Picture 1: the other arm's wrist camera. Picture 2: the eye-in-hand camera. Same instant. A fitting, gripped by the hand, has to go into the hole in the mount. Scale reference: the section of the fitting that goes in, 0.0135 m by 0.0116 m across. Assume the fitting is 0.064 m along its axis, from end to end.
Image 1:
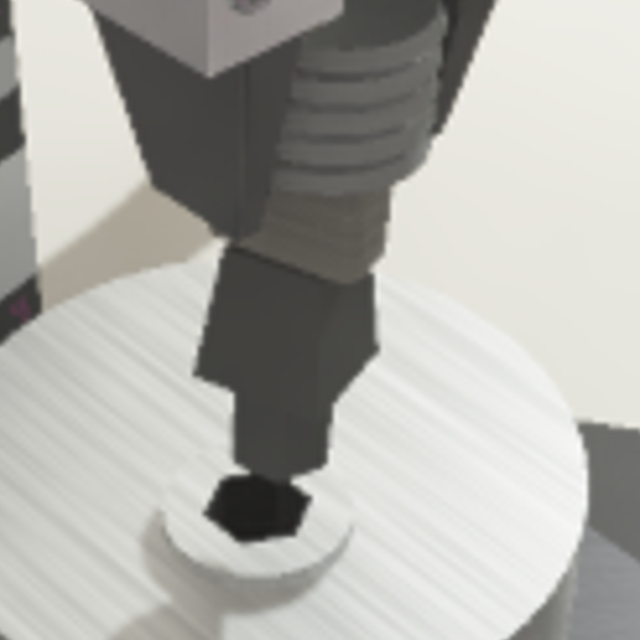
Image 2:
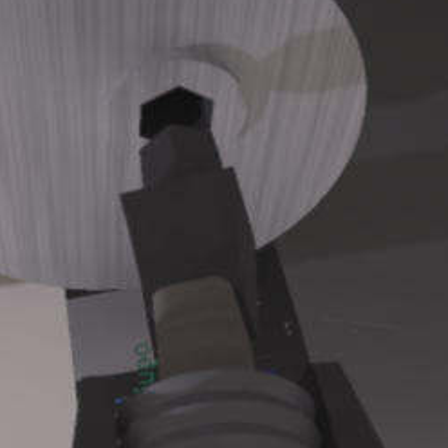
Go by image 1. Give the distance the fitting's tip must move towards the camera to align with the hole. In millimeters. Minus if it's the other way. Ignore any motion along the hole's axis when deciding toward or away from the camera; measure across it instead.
-0.7
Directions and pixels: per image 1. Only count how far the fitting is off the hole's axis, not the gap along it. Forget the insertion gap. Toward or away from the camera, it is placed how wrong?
Too much toward the camera
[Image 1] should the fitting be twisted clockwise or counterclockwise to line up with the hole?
clockwise
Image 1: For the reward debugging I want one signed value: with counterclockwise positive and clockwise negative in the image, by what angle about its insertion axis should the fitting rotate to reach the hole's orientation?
-18.9°
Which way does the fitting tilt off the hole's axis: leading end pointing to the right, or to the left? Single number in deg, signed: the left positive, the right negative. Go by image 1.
3.5
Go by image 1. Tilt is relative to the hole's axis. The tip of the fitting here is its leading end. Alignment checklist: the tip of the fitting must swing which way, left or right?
right
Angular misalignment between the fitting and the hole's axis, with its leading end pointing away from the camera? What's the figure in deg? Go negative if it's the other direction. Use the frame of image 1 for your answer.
-3.2
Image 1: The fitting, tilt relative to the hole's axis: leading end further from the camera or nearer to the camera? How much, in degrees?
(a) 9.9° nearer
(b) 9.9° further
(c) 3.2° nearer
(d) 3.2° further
c
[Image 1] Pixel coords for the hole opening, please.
(258, 506)
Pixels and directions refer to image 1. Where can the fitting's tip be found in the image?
(279, 449)
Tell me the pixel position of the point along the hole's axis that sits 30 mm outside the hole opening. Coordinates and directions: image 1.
(256, 330)
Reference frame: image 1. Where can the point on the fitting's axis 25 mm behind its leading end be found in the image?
(292, 288)
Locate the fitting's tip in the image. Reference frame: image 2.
(180, 153)
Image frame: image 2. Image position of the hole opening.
(176, 118)
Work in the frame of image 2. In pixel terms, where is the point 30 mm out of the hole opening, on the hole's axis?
(214, 255)
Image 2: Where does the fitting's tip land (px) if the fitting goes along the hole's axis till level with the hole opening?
(168, 108)
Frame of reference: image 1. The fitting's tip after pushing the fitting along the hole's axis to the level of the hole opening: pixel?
(278, 510)
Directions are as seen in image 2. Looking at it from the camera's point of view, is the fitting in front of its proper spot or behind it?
front
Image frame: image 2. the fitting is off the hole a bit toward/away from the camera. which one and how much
toward, 2.6 mm
